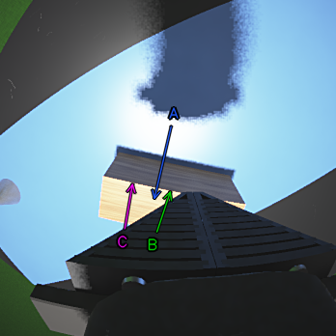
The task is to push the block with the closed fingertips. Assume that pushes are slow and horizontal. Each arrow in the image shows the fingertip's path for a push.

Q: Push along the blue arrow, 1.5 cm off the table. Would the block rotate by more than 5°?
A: Yes
